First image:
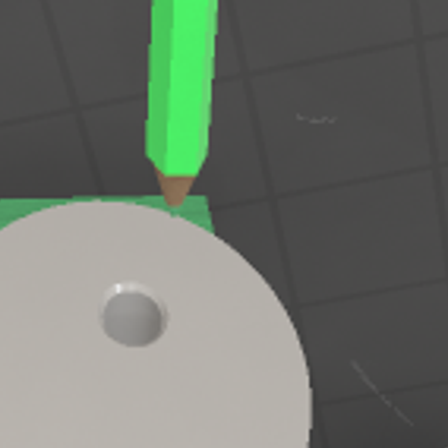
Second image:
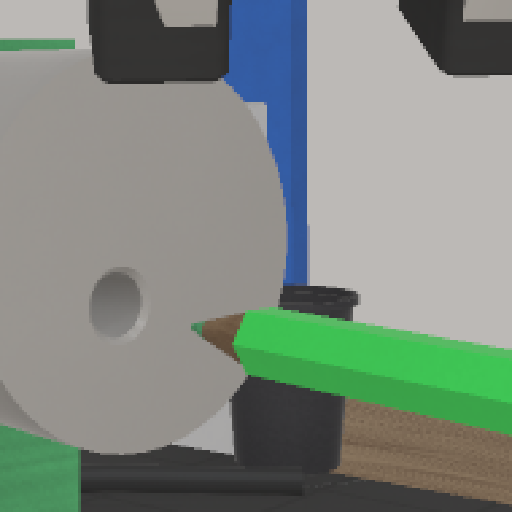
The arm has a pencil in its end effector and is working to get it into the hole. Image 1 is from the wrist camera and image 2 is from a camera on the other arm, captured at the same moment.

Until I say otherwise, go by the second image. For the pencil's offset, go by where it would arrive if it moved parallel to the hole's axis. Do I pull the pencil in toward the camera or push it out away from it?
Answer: Push it out away from the camera, 5.2 mm.
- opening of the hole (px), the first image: (132, 313)
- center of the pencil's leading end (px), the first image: (173, 214)
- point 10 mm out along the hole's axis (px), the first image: (134, 267)
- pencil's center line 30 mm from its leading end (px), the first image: (182, 51)
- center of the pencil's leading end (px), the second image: (193, 327)
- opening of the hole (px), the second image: (120, 305)
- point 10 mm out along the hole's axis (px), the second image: (167, 314)
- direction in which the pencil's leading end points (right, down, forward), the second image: [-0.58, -0.04, 0.81]
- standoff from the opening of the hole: 21.0 mm
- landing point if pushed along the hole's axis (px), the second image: (89, 307)
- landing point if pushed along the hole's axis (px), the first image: (167, 314)
